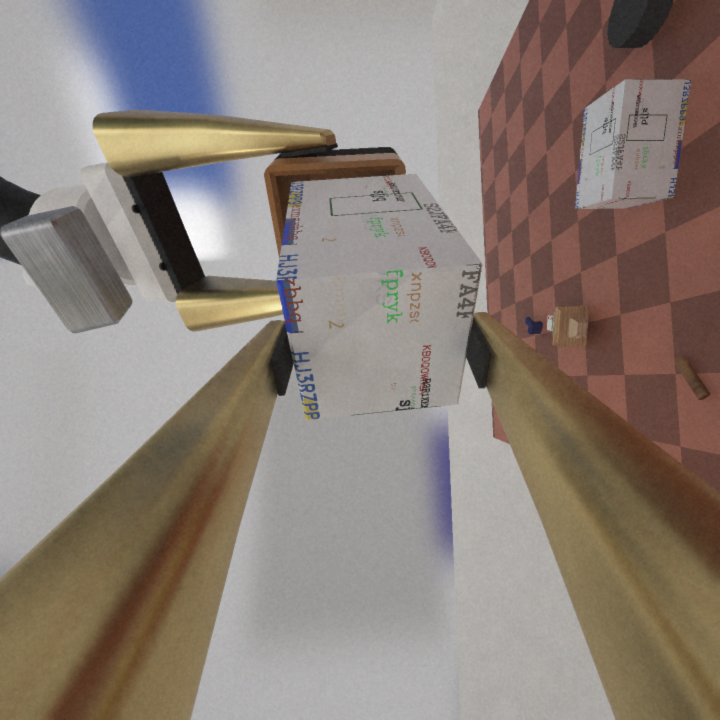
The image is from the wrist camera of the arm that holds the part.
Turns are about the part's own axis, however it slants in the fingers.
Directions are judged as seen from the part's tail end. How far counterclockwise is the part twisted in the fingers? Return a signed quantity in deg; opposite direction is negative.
0

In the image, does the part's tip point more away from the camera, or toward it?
Away

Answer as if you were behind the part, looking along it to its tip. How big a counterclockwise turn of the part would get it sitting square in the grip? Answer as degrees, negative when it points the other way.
0
